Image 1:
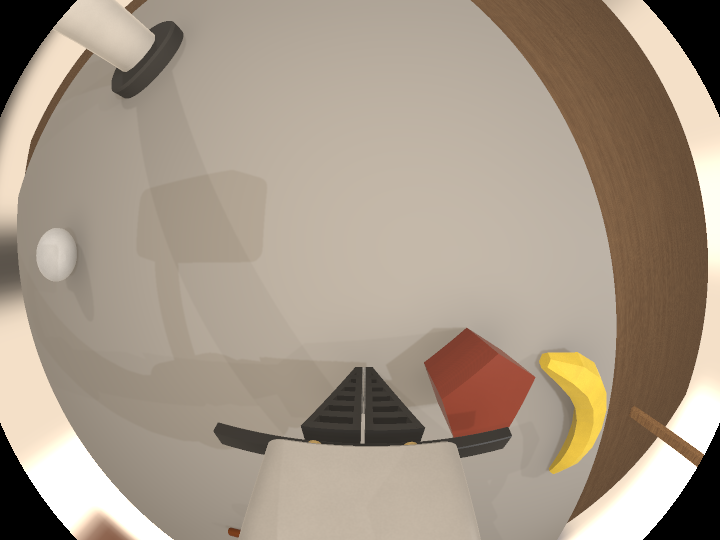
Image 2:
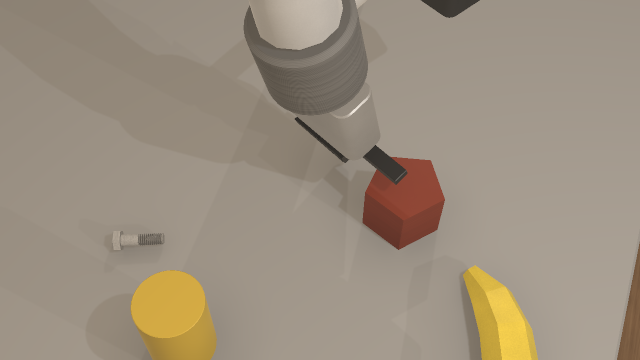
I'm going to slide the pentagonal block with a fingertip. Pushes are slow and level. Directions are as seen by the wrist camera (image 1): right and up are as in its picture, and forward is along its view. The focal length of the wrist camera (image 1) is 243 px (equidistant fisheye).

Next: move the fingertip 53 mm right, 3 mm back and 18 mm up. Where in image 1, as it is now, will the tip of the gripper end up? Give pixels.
(460, 337)

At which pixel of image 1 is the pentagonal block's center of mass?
(476, 384)

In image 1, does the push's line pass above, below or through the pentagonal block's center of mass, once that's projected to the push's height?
Above it

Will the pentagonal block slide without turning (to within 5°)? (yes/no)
no

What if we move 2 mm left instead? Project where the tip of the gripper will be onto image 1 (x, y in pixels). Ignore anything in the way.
(360, 371)
